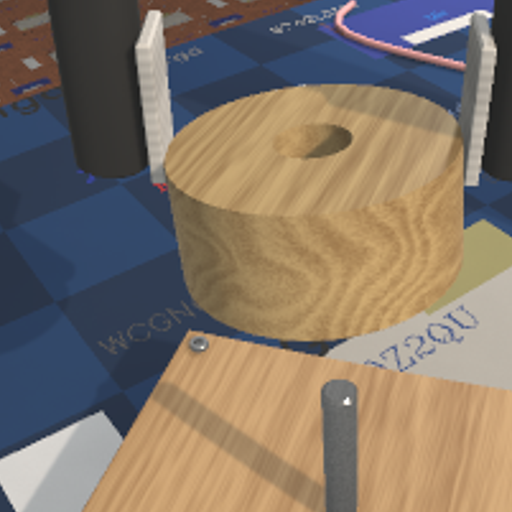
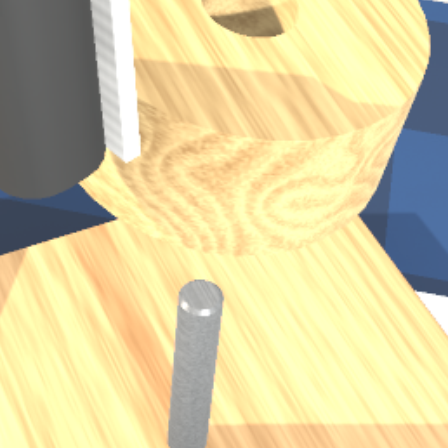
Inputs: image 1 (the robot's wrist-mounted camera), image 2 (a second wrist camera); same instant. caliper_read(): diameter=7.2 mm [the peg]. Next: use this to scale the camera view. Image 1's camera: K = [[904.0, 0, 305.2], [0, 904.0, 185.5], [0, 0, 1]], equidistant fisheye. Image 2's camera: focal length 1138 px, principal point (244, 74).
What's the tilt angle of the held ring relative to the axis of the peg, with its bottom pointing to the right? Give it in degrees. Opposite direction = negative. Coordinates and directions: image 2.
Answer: -6.4

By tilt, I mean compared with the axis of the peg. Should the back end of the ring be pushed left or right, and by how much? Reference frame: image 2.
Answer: Left, 6.4°

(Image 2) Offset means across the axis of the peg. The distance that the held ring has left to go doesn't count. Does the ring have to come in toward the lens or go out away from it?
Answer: in

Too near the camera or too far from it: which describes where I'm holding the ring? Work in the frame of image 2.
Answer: Too far from it.

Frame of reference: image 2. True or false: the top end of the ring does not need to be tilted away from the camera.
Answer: False
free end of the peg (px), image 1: (339, 389)
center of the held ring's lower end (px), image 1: (323, 256)
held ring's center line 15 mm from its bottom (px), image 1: (315, 177)
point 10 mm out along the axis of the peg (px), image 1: (338, 353)
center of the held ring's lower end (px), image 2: (220, 120)
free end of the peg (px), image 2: (201, 294)
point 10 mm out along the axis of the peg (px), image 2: (205, 253)
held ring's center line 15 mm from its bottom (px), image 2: (240, 41)
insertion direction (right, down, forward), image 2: [-0.09, 0.75, 0.65]
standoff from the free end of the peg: 35.2 mm
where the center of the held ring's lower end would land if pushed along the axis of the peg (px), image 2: (204, 280)
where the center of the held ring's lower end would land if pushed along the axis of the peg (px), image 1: (327, 396)
